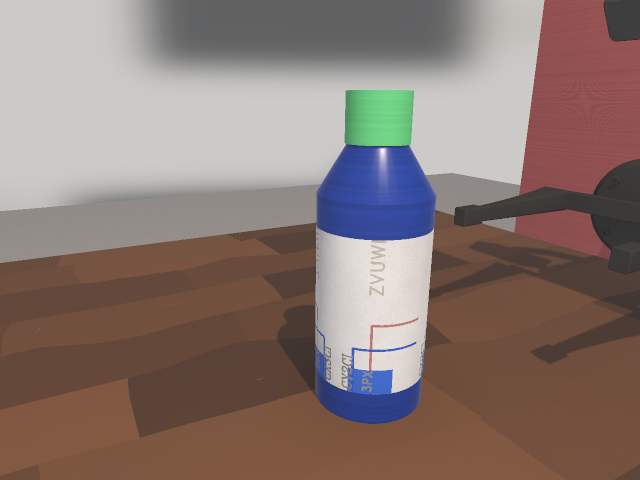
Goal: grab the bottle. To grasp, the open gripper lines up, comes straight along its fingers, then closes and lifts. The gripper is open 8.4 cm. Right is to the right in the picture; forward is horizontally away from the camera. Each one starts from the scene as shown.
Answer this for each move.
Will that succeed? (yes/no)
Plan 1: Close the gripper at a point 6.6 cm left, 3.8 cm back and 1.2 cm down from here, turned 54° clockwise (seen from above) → no
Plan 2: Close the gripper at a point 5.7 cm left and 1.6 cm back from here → no
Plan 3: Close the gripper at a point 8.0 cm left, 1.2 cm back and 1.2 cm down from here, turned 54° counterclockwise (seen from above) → no
